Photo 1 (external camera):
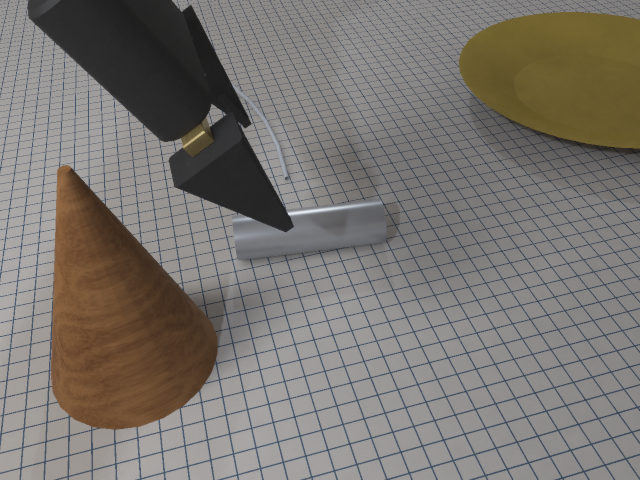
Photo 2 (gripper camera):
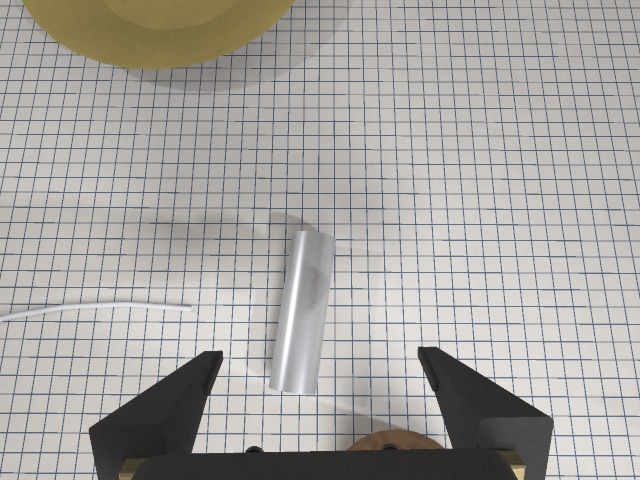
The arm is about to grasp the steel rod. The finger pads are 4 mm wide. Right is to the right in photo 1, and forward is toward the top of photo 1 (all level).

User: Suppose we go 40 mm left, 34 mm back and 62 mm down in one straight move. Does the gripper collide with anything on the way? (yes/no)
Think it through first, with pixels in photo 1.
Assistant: Path of the gripper's tip: [265, 168] to [194, 309]
Height above the table: 65 mm to 3 mm
After 36 mm, the body of the gripper hits the cone at [69, 168].
Answer: yes
